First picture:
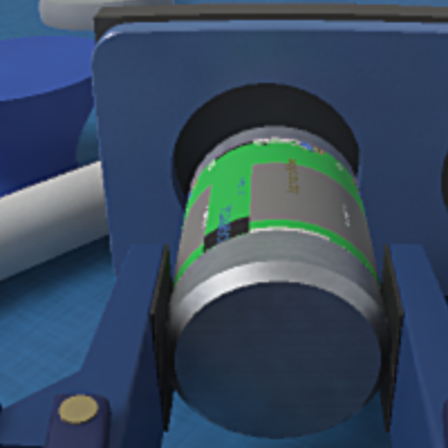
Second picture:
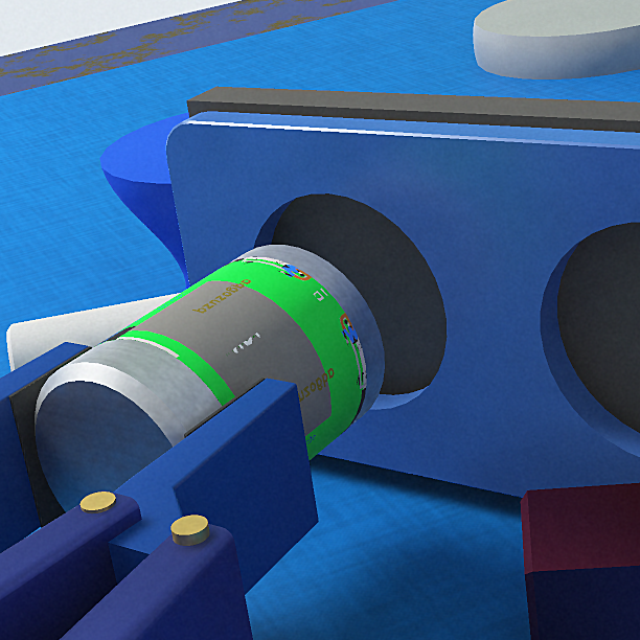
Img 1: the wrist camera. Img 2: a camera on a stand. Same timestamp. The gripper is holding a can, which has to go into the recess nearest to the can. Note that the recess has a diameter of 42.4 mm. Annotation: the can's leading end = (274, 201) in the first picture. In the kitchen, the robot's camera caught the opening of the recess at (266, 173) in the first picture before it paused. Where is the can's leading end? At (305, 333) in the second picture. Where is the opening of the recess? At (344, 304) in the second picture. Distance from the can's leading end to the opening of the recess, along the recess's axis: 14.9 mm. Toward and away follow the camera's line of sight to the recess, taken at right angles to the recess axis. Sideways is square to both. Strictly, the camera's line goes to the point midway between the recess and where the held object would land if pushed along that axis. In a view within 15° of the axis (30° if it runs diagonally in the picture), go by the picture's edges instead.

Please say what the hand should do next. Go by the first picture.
It's lined up and straight, so slide it straight in.
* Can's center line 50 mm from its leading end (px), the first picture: (277, 359)
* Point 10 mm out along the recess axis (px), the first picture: (265, 194)
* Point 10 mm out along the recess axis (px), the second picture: (313, 326)
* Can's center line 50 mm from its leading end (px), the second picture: (119, 467)
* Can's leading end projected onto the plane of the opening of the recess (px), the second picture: (352, 300)
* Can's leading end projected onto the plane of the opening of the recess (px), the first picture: (274, 169)
